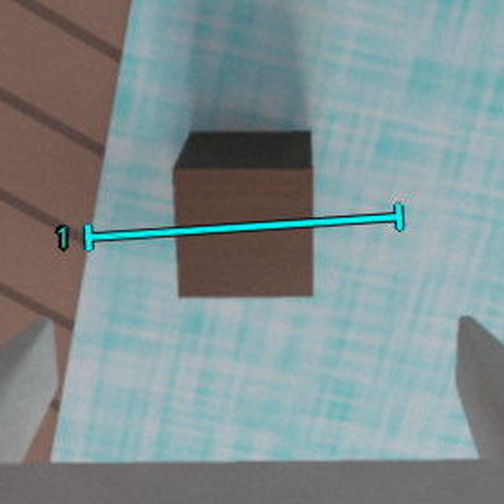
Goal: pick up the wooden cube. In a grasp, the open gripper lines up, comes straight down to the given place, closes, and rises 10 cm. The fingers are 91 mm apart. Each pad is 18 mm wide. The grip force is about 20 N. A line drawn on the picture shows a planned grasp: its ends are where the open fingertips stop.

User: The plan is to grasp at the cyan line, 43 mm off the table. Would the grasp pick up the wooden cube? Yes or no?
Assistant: No
